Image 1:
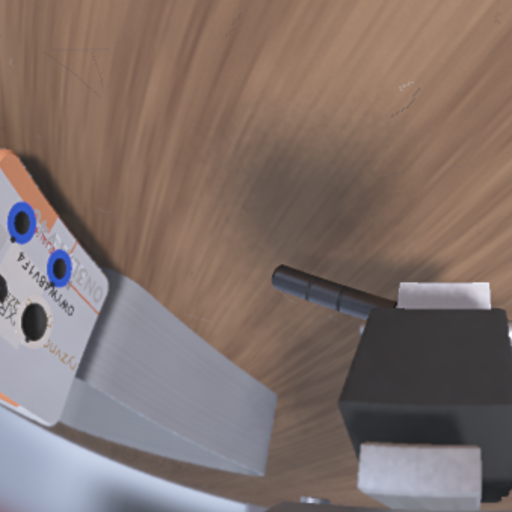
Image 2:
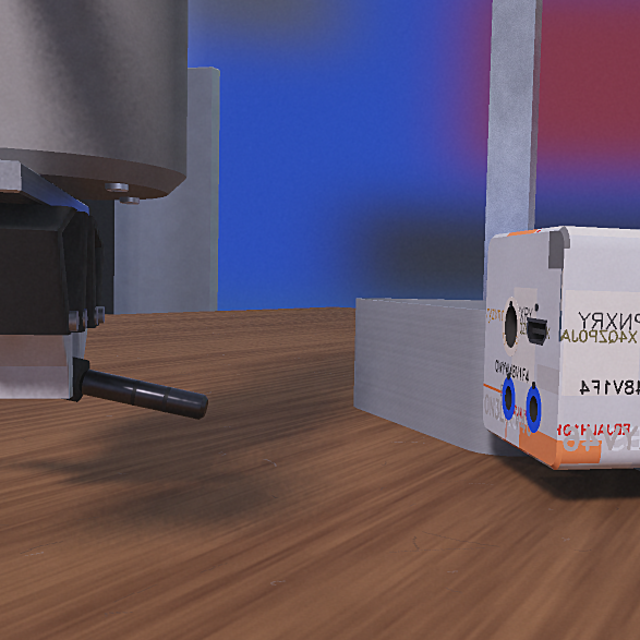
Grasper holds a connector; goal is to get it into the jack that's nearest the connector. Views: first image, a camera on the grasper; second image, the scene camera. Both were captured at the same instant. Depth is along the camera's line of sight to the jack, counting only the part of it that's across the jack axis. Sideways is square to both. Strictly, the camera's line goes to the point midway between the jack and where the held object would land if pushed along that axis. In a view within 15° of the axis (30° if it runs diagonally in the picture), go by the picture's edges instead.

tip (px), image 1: [275, 275]
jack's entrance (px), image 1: [22, 222]
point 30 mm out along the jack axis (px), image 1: [91, 238]
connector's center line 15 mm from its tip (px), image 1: [334, 295]
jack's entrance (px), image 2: [533, 409]
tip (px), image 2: [206, 408]
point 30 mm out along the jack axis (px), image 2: [423, 409]
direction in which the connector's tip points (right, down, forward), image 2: [0.96, 0.23, 0.13]
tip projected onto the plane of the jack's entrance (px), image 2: [527, 406]
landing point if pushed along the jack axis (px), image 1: [30, 234]

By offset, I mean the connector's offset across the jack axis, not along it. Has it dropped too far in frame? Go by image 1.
Yes

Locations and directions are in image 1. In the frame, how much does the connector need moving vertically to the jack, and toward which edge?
2.7 mm, toward the top edge

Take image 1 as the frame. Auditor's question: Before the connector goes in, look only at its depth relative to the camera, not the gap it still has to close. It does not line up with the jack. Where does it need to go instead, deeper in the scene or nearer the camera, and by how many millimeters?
Nearer the camera, 4.4 mm

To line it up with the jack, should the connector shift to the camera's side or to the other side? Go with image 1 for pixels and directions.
the camera's side

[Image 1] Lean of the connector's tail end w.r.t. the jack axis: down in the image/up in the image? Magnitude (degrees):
15 degrees down

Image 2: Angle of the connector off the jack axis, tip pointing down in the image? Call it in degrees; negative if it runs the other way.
13

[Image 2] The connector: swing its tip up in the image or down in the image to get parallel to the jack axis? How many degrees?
13 degrees up
